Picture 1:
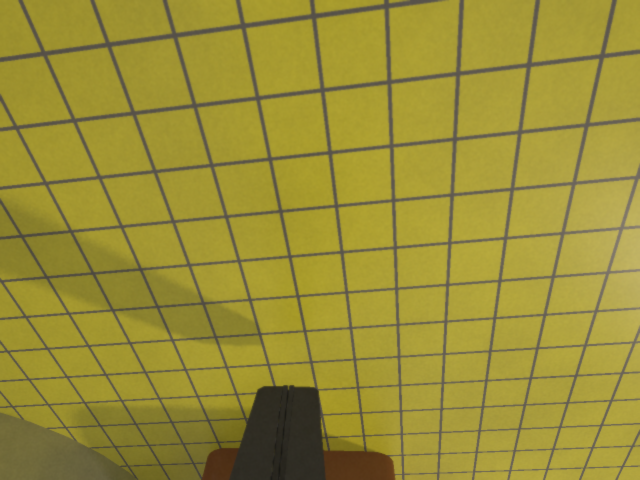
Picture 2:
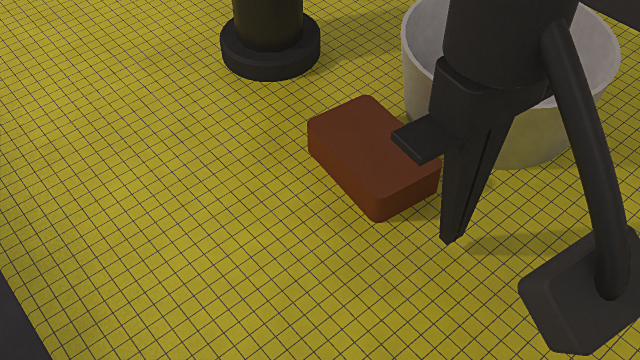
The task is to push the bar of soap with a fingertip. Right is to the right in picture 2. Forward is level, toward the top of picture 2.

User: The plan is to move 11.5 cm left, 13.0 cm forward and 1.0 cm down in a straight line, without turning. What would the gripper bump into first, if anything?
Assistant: The bar of soap
